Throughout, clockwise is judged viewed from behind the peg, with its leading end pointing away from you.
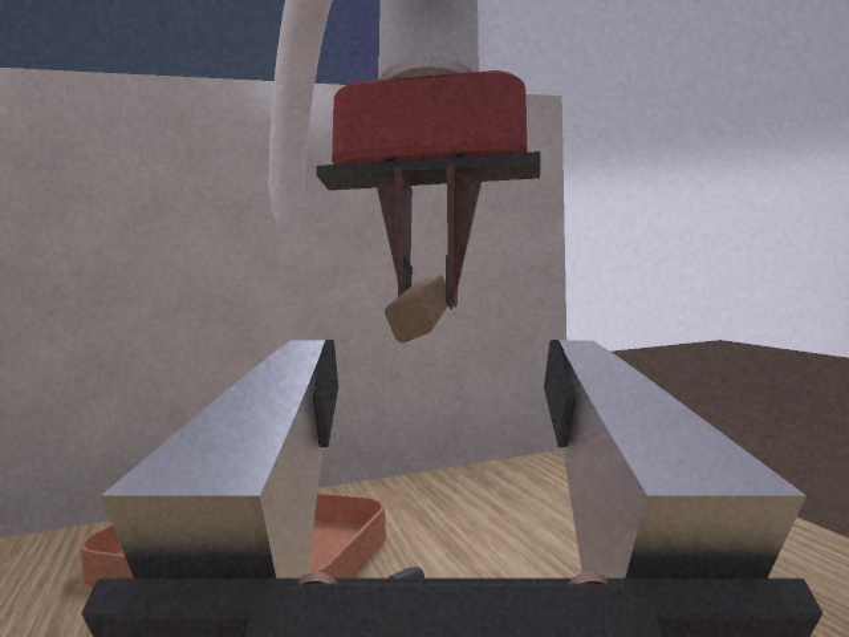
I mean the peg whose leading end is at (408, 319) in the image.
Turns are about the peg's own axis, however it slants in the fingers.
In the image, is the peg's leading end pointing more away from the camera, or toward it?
Toward
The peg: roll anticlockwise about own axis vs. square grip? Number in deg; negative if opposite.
-20
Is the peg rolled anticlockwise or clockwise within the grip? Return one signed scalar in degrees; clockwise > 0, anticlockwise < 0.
20
